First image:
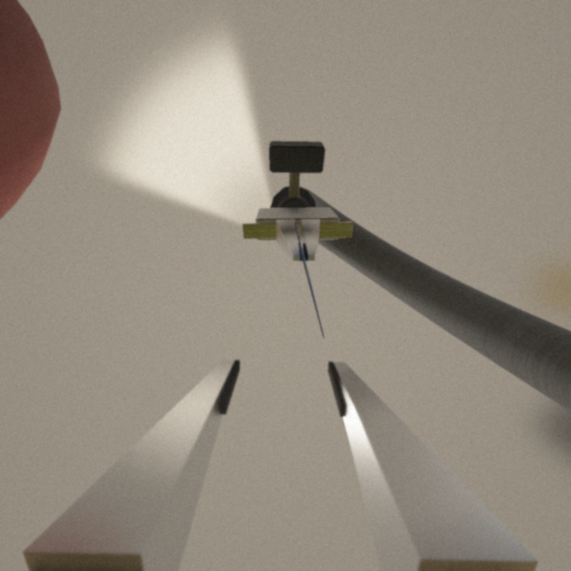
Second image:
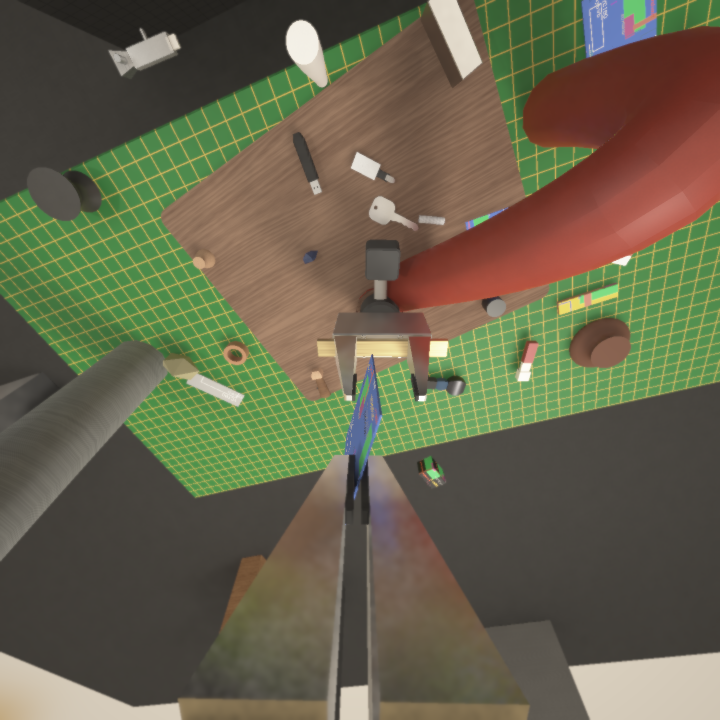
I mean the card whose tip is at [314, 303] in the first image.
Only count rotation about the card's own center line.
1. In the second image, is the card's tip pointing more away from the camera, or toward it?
away

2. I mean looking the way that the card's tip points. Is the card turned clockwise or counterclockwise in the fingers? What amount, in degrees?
15 degrees clockwise

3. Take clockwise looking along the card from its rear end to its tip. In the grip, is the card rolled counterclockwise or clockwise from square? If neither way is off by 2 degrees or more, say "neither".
clockwise

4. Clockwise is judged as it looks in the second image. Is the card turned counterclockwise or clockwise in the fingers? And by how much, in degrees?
15 degrees clockwise

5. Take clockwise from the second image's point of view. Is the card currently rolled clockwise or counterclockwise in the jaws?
clockwise
